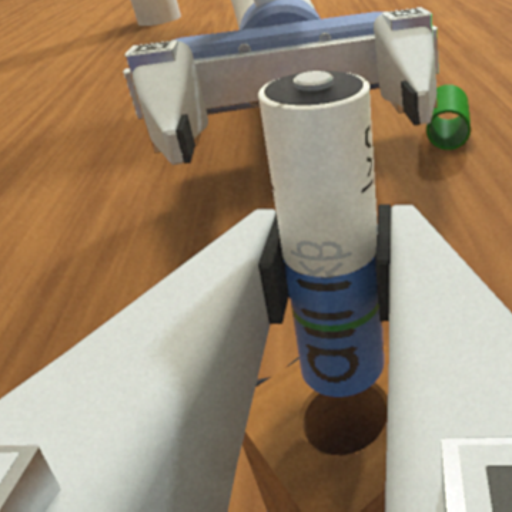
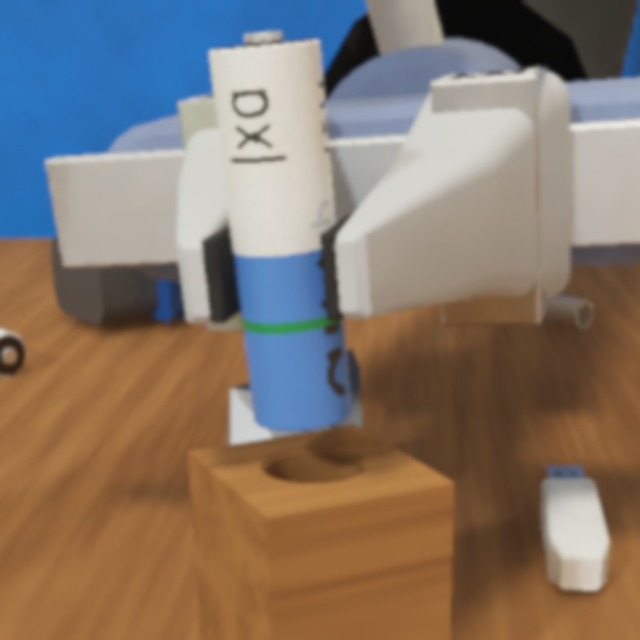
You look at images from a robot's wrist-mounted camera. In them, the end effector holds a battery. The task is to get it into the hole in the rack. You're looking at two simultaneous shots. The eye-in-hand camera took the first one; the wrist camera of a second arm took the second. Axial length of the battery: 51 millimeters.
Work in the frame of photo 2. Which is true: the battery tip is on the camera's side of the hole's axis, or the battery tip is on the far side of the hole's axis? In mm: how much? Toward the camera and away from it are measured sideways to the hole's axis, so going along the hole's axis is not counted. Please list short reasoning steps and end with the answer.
Photo 2: bottom at [303, 417], hole at [314, 465]
Photo 1: bottom at [342, 364], hole at [344, 413]
Let g be the gap along the axis, d the offset away from photo 2's camera, and s the offset to the right in photo 2
s ≈ -1.6 mm
In photo 2 it looks 6.9 mm out along the axis: 0.94 g + 0.33 d = 6.9
In photo 1 it looks 7.7 mm out along the axis: 0.63 g - 0.78 d = 7.7
Solving: g = 8.4 mm, d = -3.1 mm
=> camera's side, 3.1 mm
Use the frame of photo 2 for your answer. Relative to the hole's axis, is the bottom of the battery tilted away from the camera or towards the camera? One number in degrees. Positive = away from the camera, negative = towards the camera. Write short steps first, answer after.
If it were straight, the battery would be seen about 73° from end-on
It's seen about 73° from end-on
Its top leans 73 - 73 = 0°
=> 0
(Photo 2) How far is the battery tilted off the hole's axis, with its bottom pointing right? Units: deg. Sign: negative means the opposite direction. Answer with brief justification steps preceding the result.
Bottom at [303, 417]
50 mm back along its center line: [264, 43]
If it were straight, that would be at [293, 42]
The difference has a component of 29.8 px left
At about 7.79 px/mm, that's 29.8 / 7.79 = 3.8 mm
Its top leans asin(3.8 / 50) = 4° that way, so its bottom points right
=> +4
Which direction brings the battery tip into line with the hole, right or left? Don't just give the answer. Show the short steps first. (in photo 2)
Bottom at [303, 417], hole at [314, 465]
Gap along the axis ≈ 8.4 mm
Pushed straight in, it lands at [304, 472]
Its miss has a component of 10.5 px left
Scale that way ≈ 6.7 px/mm
Offset = 10.5 / 6.7 = 1.6 mm
=> right
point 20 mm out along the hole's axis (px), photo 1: [325, 328]
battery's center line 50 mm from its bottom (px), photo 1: [314, 86]
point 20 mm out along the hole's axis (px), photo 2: [312, 333]
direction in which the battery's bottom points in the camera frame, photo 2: [0.09, 0.91, 0.41]
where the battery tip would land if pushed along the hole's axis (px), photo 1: [349, 397]
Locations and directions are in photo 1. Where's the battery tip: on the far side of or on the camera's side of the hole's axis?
far side
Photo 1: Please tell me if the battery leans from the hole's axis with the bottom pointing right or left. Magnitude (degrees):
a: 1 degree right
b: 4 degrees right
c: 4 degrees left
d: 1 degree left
c
